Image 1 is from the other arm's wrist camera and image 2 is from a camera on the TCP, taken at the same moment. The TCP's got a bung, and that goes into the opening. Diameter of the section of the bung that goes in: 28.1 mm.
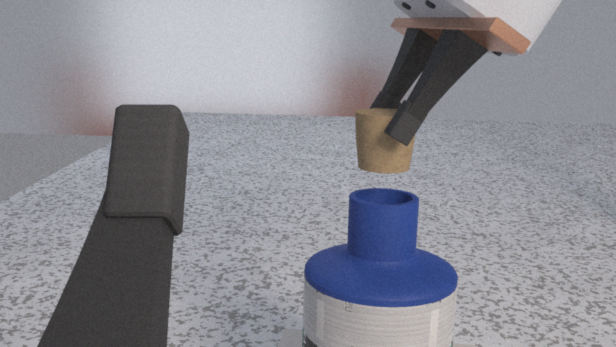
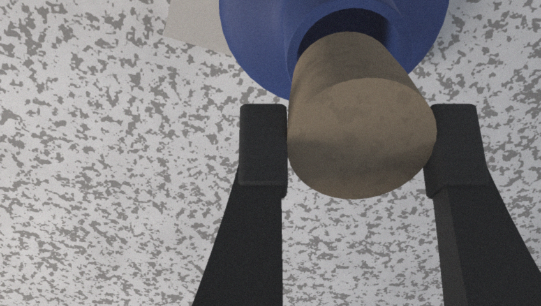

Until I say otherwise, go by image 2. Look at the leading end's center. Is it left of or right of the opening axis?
Left
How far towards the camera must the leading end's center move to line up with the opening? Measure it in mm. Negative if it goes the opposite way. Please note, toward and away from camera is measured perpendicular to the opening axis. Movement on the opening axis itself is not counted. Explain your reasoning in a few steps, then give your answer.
Image 2: leading end at (343, 79), opening at (348, 59)
Image 1: leading end at (383, 167), opening at (384, 196)
Let g be the gap along the axis, d the offset away from image 2's camera, and s the offset to the right in image 2
s ≈ -2.8 mm
In image 2 it looks 4.2 mm out along the axis: 0.46 g + 0.89 d + 0.02 s = 4.2
In image 1 it looks 13.9 mm out along the axis: 0.97 g + 0.15 d + 0.2 s = 13.9
Solving: g = 15.4 mm, d = -3.2 mm
Answer: -3.2
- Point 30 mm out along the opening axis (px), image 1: (387, 137)
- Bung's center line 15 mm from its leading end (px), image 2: (351, 111)
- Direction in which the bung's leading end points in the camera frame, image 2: [0.00, -0.60, 0.80]
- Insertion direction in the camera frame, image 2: [0.00, -0.60, 0.80]
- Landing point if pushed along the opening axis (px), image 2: (335, 52)
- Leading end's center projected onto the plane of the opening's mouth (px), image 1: (382, 198)
